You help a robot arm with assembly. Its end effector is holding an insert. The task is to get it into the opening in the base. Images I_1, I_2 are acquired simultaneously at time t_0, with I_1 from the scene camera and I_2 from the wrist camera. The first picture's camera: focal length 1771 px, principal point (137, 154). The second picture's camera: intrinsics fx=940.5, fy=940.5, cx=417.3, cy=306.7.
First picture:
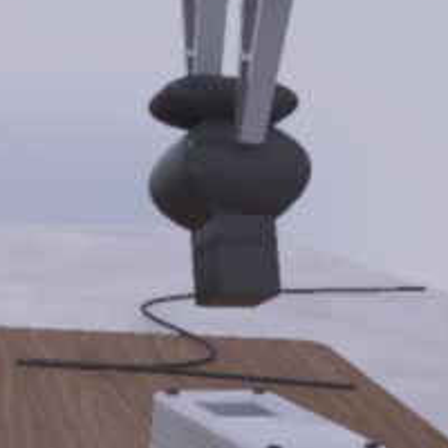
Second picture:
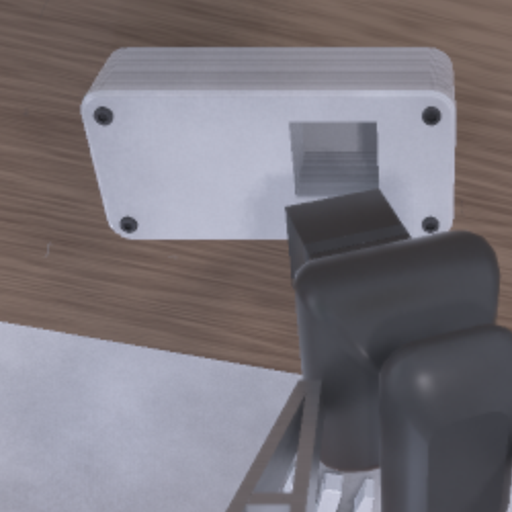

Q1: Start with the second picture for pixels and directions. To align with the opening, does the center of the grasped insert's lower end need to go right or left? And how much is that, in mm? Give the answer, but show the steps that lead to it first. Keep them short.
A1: Tip at (333, 235), opening at (335, 160)
Gap along the axis ≈ 31.7 mm
Pushed straight in, it lands at (343, 157)
Its miss has a component of 7.4 px right
Scale that way ≈ 4.38 px/mm
Offset = 7.4 / 4.38 = 1.7 mm
Answer: left, 1.7 mm
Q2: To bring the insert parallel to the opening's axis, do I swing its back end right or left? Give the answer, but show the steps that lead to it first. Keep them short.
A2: Tip at (333, 235)
50 mm back along its center line: (423, 399)
If it were straight, that would be at (311, 411)
The difference has a component of 109.7 px right
At about 6.11 px/mm, that's 109.7 / 6.11 = 18.0 mm
Its back end leans asin(18.0 / 50) = 21° that way, so its tip points left
Answer: left
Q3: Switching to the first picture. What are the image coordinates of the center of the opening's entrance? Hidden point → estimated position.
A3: (236, 409)
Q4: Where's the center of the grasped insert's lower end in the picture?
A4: (238, 301)
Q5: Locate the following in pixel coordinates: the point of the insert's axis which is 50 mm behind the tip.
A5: (225, 138)
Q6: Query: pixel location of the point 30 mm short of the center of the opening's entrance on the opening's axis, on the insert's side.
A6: (243, 308)
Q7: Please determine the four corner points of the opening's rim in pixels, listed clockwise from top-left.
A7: (192, 402), (253, 401), (281, 416), (219, 417)
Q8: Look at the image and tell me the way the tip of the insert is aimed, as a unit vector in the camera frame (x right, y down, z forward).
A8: [0.06, 0.96, -0.28]
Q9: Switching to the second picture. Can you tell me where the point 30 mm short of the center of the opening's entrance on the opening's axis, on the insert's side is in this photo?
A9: (325, 234)
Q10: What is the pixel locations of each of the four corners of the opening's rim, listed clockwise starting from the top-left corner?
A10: (288, 122), (377, 122), (379, 197), (295, 197)
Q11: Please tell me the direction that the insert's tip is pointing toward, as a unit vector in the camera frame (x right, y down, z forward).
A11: [-0.36, -0.59, 0.72]
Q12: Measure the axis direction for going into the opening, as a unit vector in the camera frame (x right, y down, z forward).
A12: [0.00, -0.63, 0.78]
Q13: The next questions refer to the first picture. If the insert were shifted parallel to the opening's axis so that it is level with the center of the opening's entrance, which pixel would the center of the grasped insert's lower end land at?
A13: (230, 407)
